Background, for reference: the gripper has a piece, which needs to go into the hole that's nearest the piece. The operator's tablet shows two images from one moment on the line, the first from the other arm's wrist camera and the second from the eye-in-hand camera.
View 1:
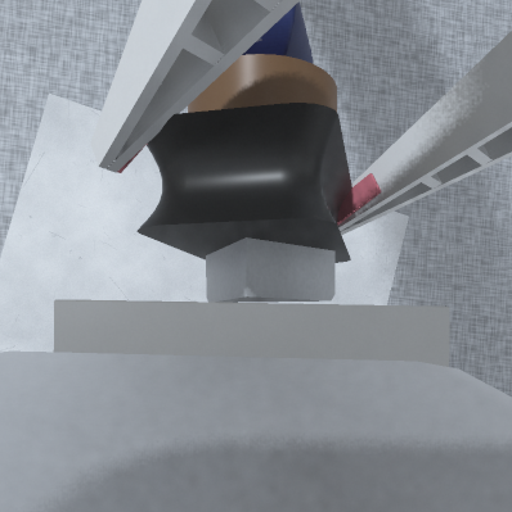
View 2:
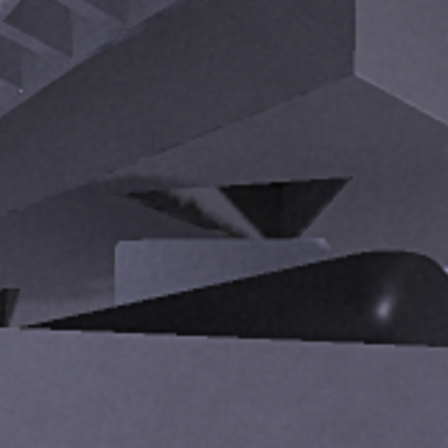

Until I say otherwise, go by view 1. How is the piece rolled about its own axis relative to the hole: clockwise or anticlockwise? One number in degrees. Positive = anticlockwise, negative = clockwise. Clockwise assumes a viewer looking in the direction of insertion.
-18
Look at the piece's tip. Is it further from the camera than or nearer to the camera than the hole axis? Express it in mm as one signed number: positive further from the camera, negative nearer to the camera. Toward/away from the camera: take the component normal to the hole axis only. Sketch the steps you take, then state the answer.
View 1: tip at (262, 300), hole at (265, 327)
View 2: tip at (219, 262), hole at (248, 212)
Let g be the gap along the axis, d the offset away from view 1's camera, and s the offset to the right in view 1
s ≈ -0.6 mm
In view 1 it looks 4.8 mm out along the axis: 1.0 g - 0.09 d = 4.8
In view 2 it looks -3.1 mm across the axis (right is positive): -0.79 d - 0.61 s = -3.1
Solving: g = 5.2 mm, d = 4.4 mm
Answer: 4.4
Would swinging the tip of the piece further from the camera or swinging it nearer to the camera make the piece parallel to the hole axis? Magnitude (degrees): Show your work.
Tip at (262, 300)
30 mm back along its center line: (262, 127)
If it were straight, that would be at (263, 133)
The difference has a component of 6.0 px nearer to the camera
At about 2.28 px/mm, that's 6.0 / 2.28 = 2.6 mm
Its back end leans asin(2.6 / 30) = 5° that way, so its tip points further from the camera
Answer: 5° nearer
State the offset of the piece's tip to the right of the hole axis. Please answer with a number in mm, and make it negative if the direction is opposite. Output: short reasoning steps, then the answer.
Tip at (262, 300), hole at (265, 327)
Gap along the axis ≈ 5.2 mm
Pushed straight in, it lands at (261, 329)
Its miss has a component of 3.3 px to the left
Scale that way ≈ 5.73 px/mm
Offset = 3.3 / 5.73 = 0.6 mm
Answer: -0.6
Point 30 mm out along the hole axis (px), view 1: (266, 153)
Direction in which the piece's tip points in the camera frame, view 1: [0.00, 1.00, 0.09]
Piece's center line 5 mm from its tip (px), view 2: (221, 301)
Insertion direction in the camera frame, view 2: [0.04, -0.96, 0.27]
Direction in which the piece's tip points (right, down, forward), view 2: [-0.03, -0.95, 0.31]
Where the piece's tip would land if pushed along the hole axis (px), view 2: (221, 220)
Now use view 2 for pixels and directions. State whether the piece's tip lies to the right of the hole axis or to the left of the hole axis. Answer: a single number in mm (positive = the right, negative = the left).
-3.1
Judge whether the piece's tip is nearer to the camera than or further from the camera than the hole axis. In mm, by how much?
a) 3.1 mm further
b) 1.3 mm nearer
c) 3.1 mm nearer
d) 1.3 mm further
a
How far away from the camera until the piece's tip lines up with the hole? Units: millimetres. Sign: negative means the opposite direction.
-3.1
